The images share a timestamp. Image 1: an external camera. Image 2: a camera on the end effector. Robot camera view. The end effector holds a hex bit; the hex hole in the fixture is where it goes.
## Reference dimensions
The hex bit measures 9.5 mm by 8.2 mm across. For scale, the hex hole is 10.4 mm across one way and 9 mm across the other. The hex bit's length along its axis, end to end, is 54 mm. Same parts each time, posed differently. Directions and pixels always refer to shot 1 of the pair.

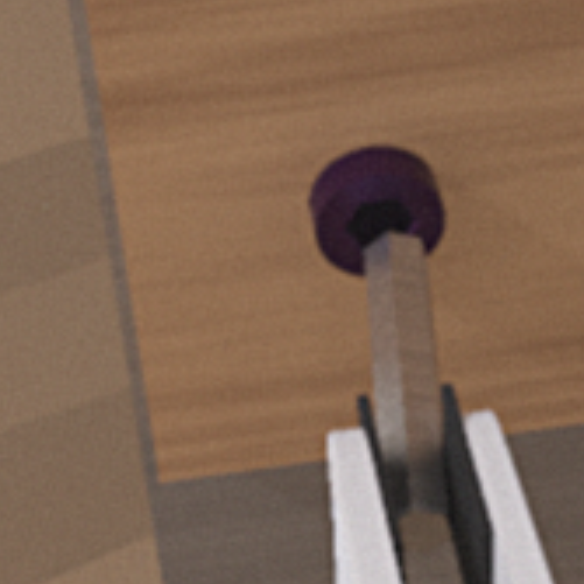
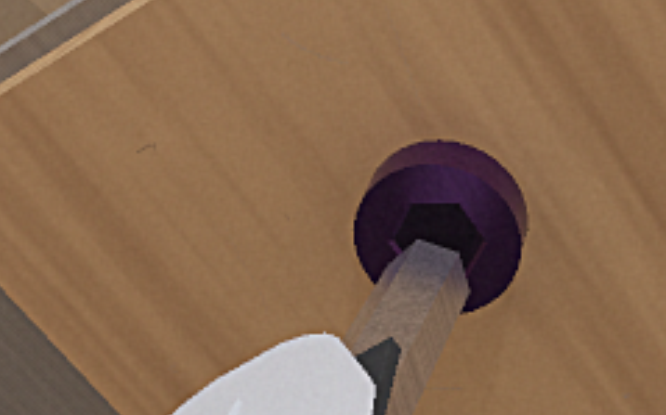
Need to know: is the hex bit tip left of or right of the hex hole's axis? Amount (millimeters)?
1.2 mm right
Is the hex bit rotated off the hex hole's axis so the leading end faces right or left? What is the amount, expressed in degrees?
6° right
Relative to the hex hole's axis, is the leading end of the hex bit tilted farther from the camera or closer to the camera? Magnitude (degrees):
1° farther
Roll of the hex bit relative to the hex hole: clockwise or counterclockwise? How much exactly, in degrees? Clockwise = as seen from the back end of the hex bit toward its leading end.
18° clockwise
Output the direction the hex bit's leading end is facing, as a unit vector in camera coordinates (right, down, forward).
[-0.07, -0.66, 0.74]

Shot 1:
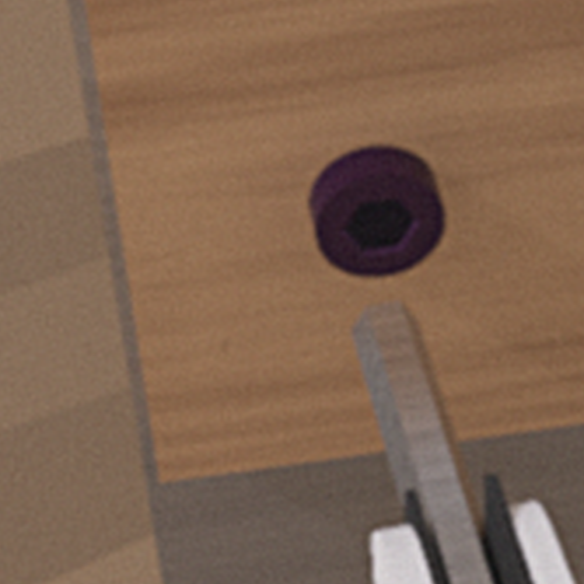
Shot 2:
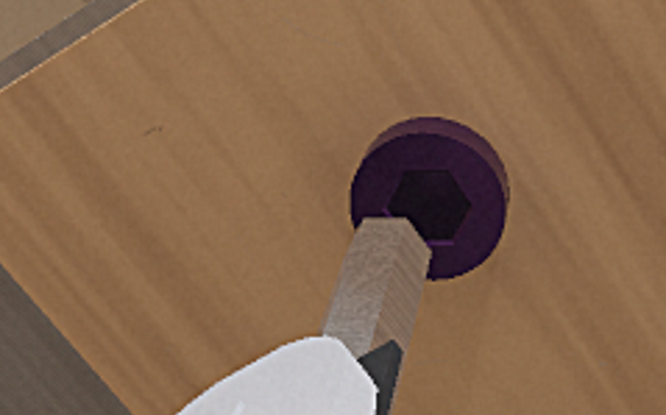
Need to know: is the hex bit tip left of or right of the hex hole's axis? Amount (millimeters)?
2.8 mm left
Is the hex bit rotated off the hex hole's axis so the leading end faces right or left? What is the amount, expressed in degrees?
3° left
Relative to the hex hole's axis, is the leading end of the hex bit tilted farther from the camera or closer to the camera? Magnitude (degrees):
3° closer
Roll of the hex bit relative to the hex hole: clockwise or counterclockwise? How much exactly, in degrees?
0°
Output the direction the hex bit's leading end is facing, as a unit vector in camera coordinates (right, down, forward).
[-0.23, -0.68, 0.70]

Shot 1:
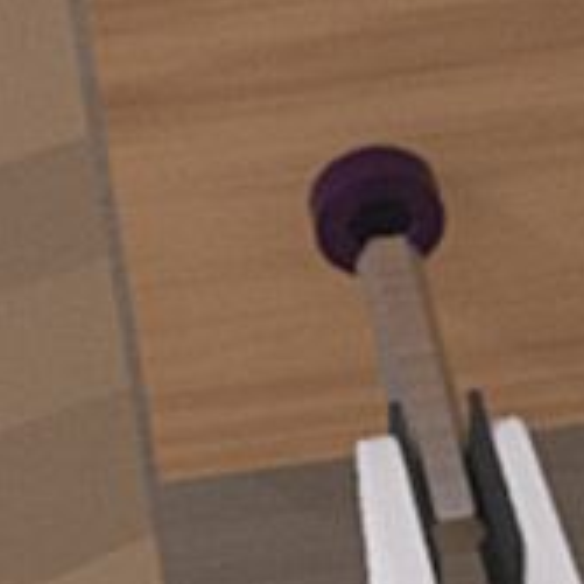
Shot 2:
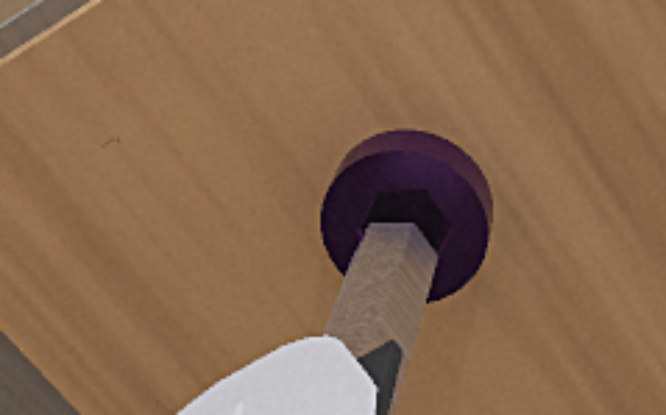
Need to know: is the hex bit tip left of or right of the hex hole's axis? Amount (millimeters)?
0.0 mm
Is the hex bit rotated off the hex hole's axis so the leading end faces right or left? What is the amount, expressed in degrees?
0°
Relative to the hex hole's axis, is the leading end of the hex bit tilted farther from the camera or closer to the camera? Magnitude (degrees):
0°
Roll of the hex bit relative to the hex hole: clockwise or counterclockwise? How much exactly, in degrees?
0°
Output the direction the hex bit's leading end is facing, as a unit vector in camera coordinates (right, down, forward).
[-0.17, -0.66, 0.73]

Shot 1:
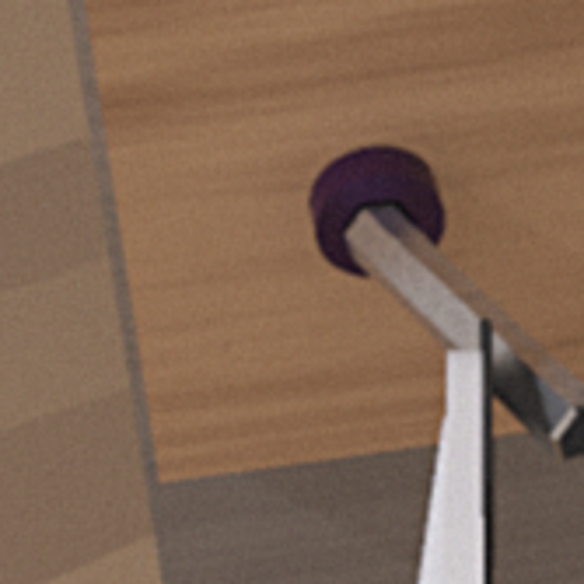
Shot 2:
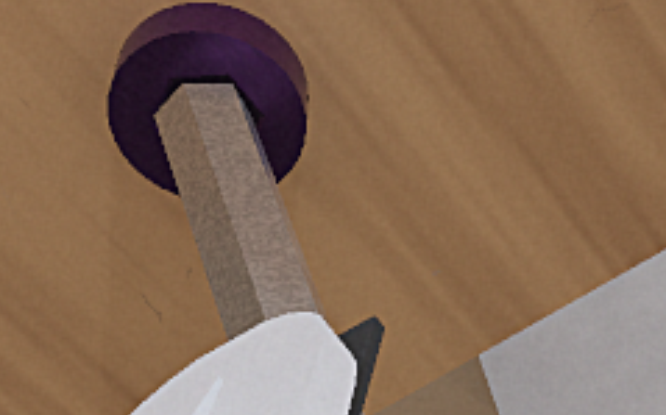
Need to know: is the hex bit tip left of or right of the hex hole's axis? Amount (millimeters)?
1.5 mm left
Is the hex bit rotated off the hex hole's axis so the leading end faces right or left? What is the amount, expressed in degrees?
22° left
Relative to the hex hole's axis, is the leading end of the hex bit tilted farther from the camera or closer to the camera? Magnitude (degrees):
2° farther
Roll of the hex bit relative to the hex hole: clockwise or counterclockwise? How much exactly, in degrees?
16° clockwise
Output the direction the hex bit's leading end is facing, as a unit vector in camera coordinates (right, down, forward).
[-0.52, -0.51, 0.69]

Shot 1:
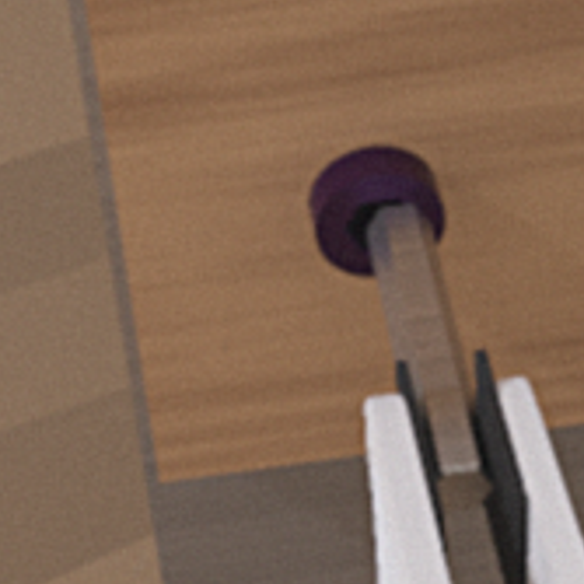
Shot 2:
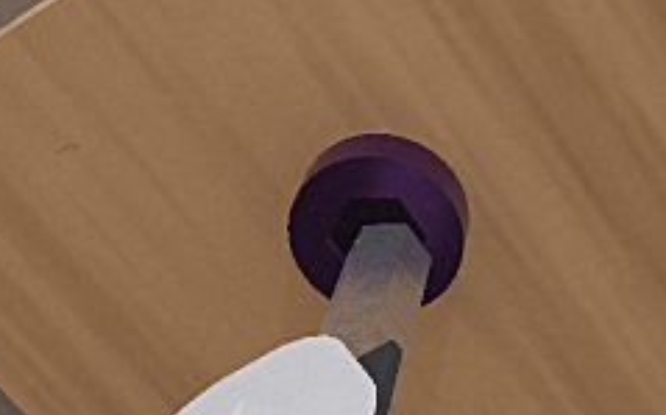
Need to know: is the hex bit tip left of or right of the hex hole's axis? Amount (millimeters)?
2.5 mm right
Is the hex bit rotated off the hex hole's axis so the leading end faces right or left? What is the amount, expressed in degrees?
1° right
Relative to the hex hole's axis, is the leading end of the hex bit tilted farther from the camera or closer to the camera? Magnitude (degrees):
1° farther
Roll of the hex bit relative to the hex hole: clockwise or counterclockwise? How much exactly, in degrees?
0°
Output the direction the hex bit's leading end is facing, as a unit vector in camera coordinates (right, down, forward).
[-0.16, -0.65, 0.74]

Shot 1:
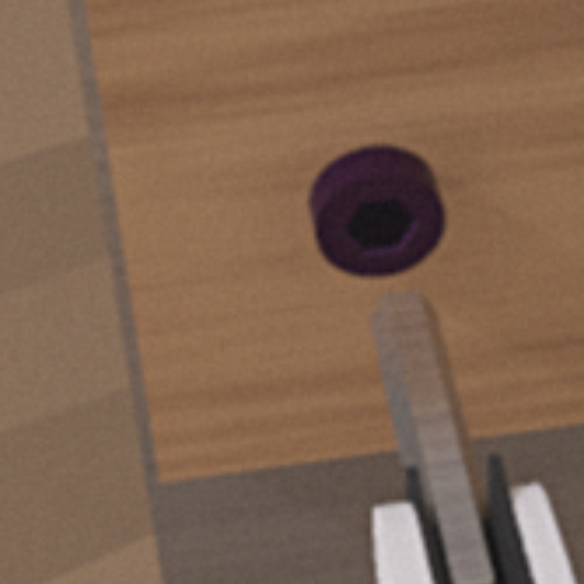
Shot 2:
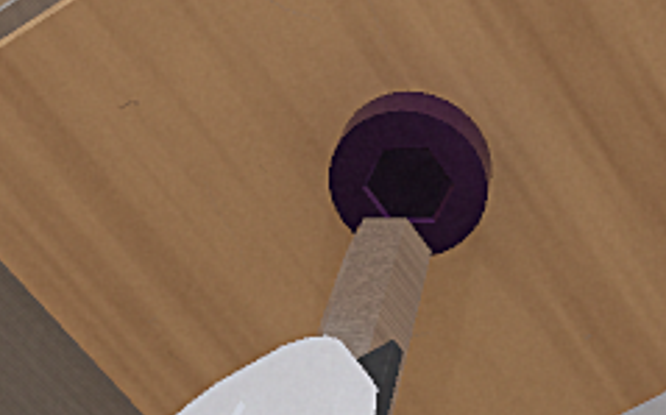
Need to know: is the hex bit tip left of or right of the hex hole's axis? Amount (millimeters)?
0.0 mm
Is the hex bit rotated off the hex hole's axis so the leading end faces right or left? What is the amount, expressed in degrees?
0°
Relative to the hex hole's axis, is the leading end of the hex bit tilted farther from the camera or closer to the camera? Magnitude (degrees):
0°
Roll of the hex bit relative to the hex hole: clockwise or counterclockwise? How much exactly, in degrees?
0°
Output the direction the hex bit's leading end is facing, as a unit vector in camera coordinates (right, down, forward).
[-0.18, -0.66, 0.73]
